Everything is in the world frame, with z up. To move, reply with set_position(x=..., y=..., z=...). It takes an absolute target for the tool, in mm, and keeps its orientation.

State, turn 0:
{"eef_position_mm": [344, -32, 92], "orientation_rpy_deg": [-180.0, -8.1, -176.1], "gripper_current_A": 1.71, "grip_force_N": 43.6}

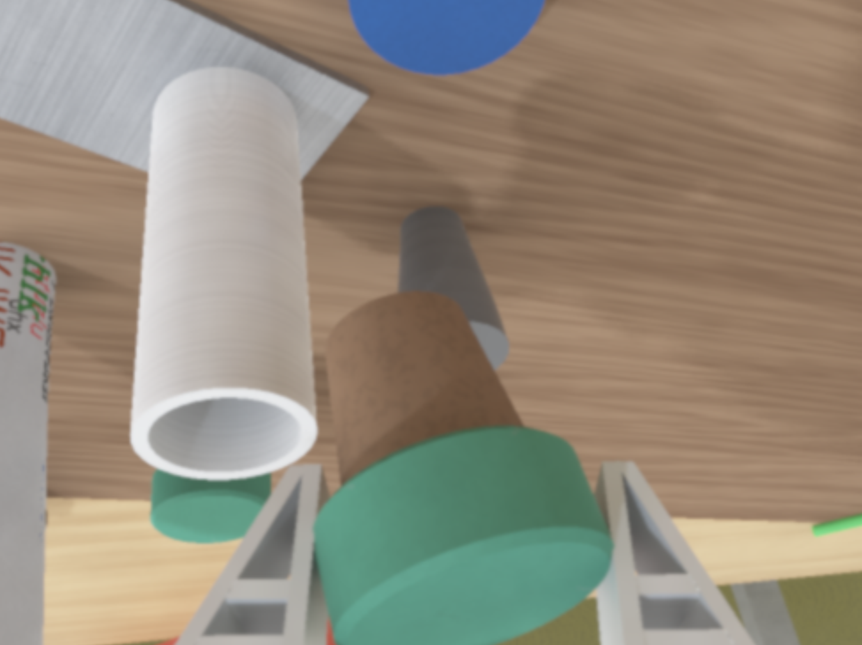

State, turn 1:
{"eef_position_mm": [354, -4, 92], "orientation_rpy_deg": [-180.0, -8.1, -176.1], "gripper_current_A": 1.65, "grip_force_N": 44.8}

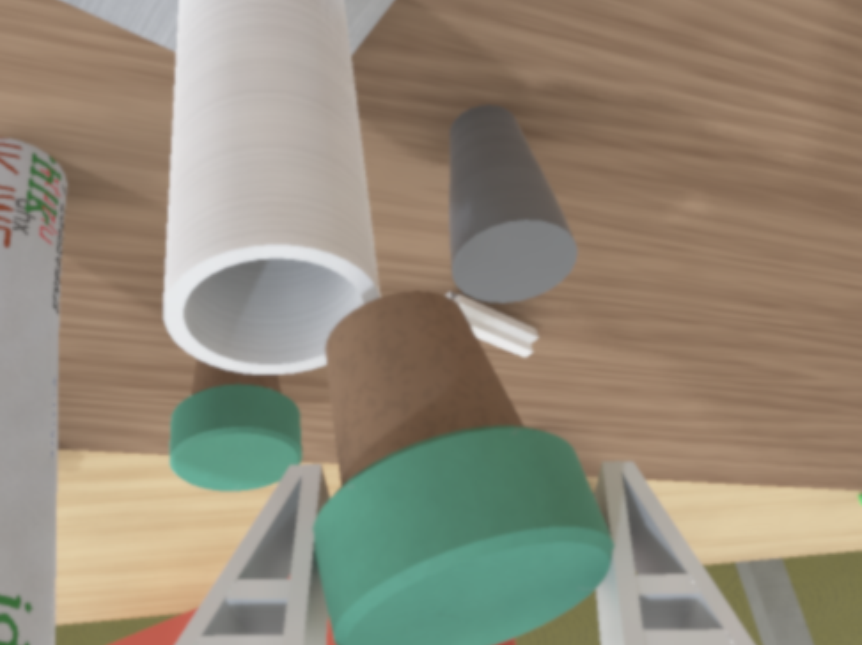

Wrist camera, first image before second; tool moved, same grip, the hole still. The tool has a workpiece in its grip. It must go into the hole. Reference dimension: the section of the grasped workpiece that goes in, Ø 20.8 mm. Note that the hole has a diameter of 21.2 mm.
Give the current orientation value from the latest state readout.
[-180.0, -8.1, -176.1]
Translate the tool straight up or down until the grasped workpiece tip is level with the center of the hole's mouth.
set_position(x=354, y=-4, z=87)
